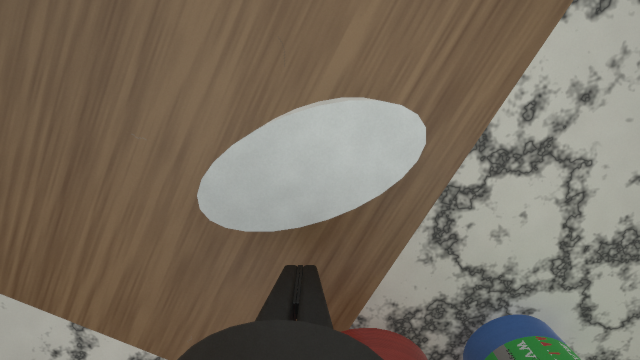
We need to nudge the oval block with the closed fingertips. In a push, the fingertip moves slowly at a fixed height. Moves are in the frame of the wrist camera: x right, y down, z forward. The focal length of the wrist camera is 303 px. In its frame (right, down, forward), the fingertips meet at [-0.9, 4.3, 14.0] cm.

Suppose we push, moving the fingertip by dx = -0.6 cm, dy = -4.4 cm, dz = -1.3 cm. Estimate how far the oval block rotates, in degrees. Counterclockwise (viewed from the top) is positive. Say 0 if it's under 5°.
-19
